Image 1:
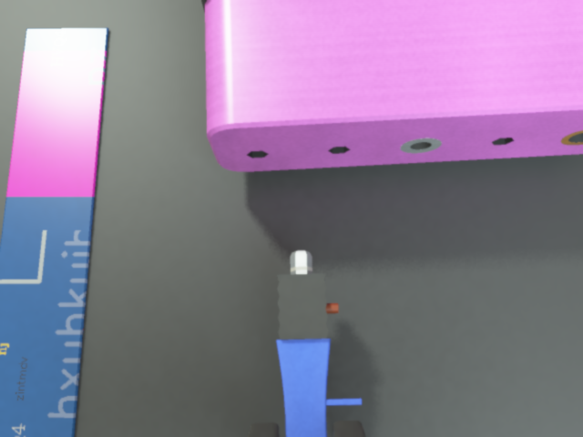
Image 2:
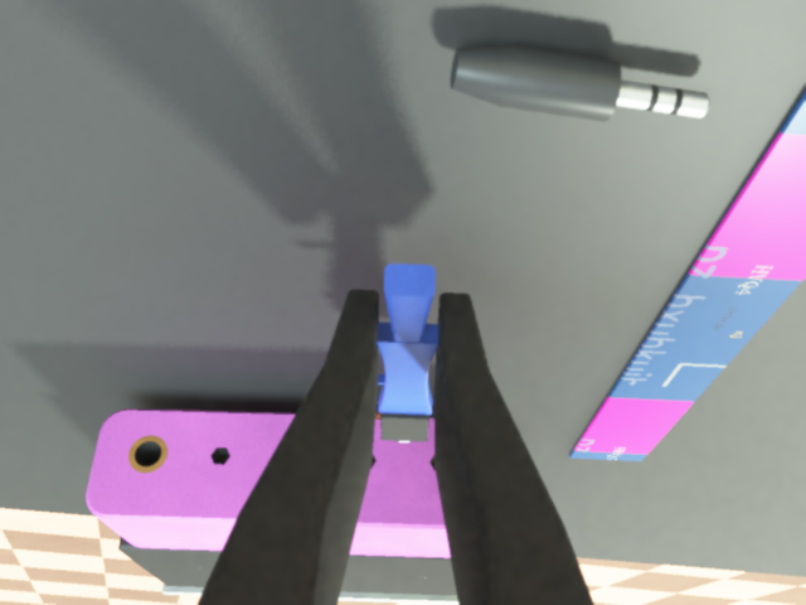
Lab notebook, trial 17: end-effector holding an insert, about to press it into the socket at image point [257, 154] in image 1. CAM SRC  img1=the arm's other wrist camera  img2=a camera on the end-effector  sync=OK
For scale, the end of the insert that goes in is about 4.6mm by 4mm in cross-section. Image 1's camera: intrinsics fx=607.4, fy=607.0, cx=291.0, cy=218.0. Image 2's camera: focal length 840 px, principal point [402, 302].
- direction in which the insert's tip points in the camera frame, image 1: [-0.03, -0.97, 0.25]
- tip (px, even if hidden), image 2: [404, 435]

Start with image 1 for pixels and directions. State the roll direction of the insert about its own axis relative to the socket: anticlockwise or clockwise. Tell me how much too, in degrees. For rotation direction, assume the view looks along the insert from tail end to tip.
0°

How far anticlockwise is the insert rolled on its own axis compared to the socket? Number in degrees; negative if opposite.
0
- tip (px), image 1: [300, 252]
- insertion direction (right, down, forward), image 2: [0.01, 0.49, 0.87]
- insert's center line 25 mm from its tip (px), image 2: [405, 392]
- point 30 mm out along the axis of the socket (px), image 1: [262, 286]
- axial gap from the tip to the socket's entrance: 23.3 mm

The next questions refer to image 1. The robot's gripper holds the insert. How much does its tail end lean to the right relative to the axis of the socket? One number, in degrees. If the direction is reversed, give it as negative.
-1
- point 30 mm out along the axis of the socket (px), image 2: [443, 418]
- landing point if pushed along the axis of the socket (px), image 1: [295, 149]
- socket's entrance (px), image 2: [439, 462]
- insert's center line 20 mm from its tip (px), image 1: [303, 348]

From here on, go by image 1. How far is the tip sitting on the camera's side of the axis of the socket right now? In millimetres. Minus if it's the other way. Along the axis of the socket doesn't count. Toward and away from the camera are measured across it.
1.9

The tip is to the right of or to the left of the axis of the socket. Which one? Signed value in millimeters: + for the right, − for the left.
8.5

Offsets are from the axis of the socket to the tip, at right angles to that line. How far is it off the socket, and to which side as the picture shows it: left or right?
8.5 mm to the right
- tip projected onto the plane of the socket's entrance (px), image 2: [405, 467]
